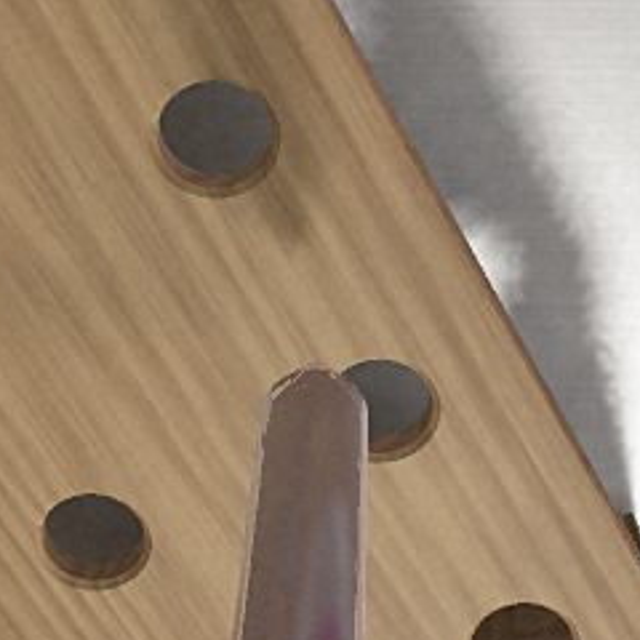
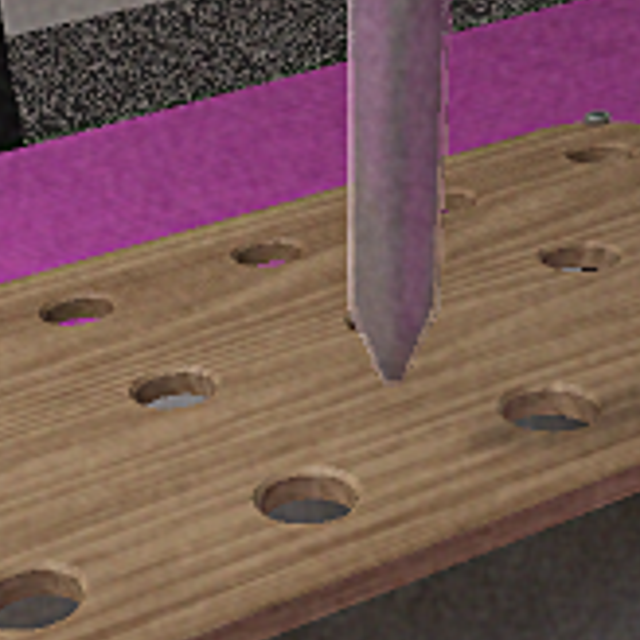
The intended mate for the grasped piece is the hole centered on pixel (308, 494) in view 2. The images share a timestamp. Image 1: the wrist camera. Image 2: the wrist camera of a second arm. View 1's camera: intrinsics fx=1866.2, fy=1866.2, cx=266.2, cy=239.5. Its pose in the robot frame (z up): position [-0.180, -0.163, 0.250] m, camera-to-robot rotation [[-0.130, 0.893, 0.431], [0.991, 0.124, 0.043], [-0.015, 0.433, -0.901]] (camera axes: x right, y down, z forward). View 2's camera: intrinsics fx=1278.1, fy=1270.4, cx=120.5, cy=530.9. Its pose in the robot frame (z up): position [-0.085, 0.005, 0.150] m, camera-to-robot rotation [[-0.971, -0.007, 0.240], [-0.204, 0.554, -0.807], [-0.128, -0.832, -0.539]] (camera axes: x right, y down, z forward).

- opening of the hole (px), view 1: (378, 410)
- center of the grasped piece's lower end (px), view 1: (317, 372)
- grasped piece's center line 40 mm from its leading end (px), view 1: (302, 579)
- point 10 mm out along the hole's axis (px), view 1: (382, 456)
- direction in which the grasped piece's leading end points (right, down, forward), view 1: [0.06, -0.40, 0.91]
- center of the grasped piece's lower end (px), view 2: (392, 382)
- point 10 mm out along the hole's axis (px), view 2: (304, 427)
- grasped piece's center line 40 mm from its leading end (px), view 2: (398, 63)
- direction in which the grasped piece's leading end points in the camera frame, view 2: [0.09, 0.86, 0.51]
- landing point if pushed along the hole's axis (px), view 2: (393, 459)
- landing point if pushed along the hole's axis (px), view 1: (316, 321)
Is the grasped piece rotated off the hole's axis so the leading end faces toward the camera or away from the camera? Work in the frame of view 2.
toward
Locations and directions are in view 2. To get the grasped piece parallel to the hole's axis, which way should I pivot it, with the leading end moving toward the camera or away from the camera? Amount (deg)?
away, 3°
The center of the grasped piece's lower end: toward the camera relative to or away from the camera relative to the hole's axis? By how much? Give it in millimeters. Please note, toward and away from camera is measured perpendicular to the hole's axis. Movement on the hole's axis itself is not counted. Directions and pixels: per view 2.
away, 8.1 mm
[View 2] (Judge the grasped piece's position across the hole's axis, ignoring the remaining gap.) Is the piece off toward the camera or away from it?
away
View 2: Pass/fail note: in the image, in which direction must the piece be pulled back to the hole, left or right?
Left
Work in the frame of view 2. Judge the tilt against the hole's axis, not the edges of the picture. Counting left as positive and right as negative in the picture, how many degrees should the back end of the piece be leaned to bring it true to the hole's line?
2°
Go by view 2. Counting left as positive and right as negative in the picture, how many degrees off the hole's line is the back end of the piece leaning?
-2°
